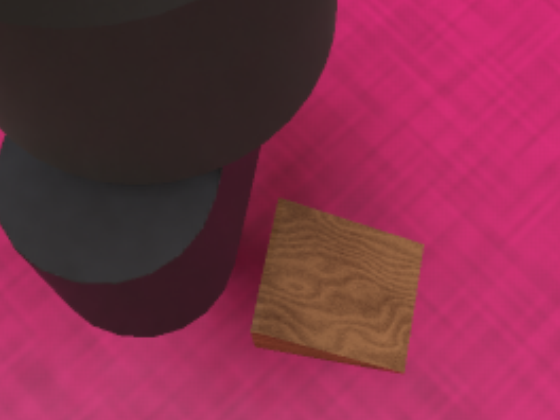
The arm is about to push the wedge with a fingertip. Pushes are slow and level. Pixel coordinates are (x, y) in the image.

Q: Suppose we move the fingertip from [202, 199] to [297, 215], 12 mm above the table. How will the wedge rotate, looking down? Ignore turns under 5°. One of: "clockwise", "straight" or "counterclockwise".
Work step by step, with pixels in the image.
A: In the image, it goes mostly right.
The center of mass is at [321, 285].
The push's line passes above the center of mass.
Pushing right, above the center of mass, turns it clockwise.
Answer: clockwise
